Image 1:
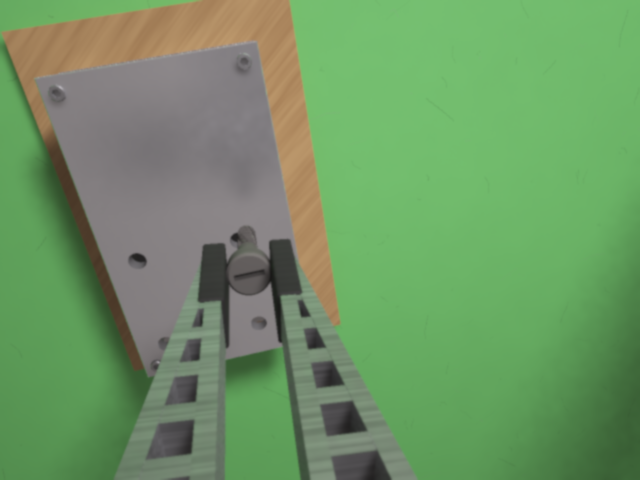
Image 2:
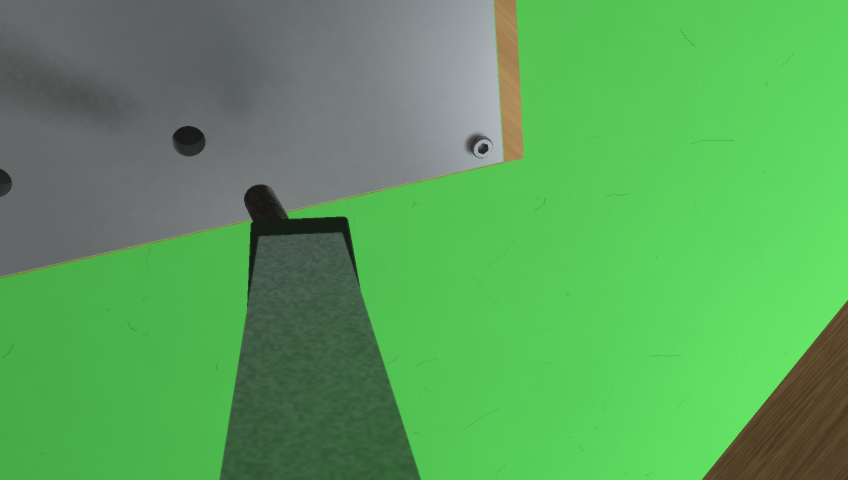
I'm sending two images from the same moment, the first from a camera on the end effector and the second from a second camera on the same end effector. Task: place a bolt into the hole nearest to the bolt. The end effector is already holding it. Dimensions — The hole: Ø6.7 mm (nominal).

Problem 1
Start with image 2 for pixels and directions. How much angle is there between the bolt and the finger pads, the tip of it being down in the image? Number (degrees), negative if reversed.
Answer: 0
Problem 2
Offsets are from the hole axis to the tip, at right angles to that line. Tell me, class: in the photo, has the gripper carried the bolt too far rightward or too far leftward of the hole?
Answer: It has carried it too far rightward.
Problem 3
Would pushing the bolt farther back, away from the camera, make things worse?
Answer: Yes
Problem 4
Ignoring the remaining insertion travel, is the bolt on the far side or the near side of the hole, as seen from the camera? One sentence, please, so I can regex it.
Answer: It is on the far side.
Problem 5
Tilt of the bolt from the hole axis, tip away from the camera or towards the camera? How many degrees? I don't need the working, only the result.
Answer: 0 deg
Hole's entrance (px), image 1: (238, 240)
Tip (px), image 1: (246, 233)
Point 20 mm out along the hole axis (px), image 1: (239, 263)
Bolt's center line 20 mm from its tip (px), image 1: (247, 251)
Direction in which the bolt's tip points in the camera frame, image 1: [-0.16, -0.27, 0.95]
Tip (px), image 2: (259, 197)
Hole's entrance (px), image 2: (188, 141)
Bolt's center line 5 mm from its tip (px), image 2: (265, 209)
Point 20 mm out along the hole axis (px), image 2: (192, 182)
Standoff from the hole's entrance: 22.6 mm
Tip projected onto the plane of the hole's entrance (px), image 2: (248, 151)
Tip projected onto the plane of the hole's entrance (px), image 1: (244, 210)
